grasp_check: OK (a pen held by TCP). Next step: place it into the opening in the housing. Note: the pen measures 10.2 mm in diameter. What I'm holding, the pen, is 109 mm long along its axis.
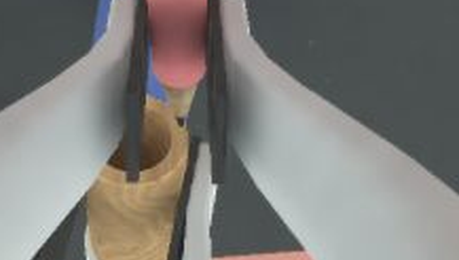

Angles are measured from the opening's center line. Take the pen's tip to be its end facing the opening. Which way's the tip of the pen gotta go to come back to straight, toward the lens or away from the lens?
Toward
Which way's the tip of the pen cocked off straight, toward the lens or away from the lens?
Away
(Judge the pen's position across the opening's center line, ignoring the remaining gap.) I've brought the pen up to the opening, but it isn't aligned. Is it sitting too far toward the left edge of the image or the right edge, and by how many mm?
The right edge, 10 mm
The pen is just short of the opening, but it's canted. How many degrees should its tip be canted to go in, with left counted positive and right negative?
+2°
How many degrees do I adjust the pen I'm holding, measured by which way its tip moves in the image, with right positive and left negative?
-2°
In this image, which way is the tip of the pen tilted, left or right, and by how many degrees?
Right, 2 degrees
